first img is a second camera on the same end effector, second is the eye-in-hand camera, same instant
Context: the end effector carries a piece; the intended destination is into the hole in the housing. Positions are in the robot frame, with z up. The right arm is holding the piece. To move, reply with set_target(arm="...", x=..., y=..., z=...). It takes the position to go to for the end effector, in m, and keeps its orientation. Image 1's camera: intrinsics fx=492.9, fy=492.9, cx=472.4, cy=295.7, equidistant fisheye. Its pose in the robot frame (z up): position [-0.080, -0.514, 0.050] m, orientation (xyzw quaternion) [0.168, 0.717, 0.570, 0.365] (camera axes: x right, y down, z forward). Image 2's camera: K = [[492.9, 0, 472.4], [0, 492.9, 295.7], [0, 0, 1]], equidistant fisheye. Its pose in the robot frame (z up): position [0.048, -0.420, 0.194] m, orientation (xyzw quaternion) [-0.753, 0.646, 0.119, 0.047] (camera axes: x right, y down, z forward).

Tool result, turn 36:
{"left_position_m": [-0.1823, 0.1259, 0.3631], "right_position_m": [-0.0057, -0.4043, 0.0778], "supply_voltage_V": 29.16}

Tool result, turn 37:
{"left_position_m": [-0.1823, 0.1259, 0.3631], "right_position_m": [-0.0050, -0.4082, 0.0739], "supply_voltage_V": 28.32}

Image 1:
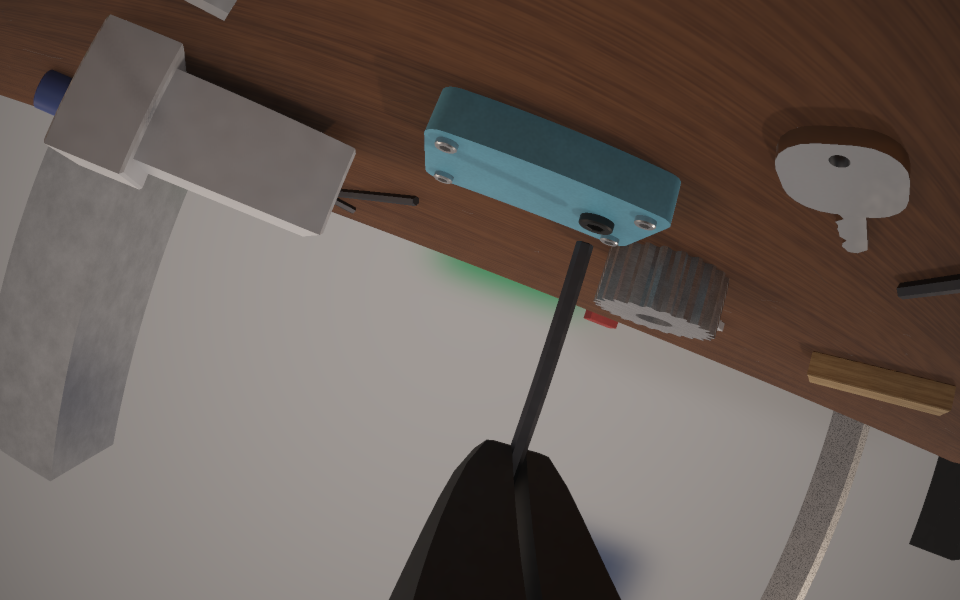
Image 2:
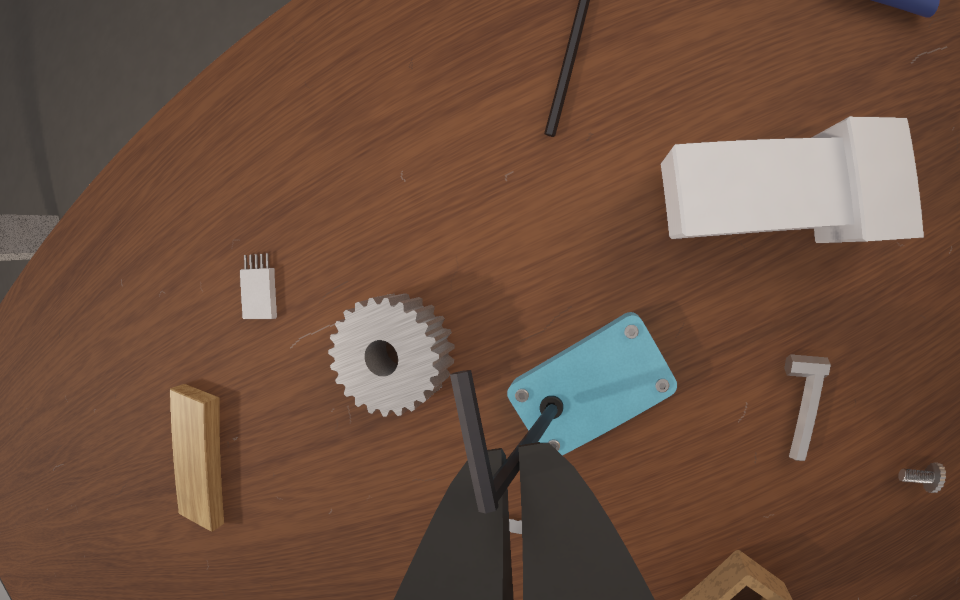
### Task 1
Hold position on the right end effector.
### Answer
set_target(arm="right", x=-0.0050, y=-0.4082, z=0.0739)
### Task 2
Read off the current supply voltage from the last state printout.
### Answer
28.32 V
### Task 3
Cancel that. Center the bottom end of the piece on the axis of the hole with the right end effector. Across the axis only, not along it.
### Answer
set_target(arm="right", x=-0.0062, y=-0.4077, z=0.0739)
